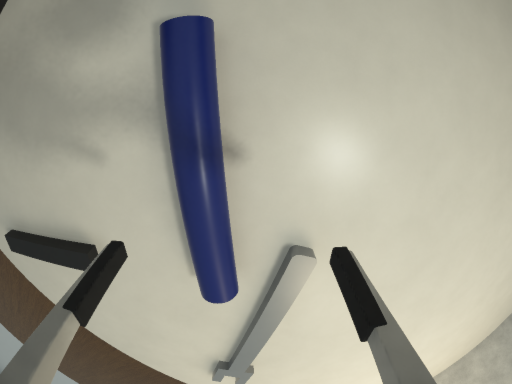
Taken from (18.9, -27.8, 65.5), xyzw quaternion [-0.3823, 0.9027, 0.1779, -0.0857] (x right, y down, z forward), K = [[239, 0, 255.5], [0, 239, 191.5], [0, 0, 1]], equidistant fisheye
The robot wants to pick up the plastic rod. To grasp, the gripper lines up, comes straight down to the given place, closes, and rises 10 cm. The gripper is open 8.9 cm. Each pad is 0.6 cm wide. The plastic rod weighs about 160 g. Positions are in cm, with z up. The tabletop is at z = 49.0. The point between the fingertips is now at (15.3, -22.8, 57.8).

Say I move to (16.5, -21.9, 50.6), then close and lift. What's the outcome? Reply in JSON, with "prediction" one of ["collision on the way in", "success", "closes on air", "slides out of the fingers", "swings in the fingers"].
{"prediction": "success"}

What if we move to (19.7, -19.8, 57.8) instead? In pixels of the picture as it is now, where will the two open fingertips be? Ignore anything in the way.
(43, 222) and (202, 236)

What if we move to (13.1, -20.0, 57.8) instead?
(138, 301) and (309, 309)

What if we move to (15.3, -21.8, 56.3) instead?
(129, 242) and (305, 248)
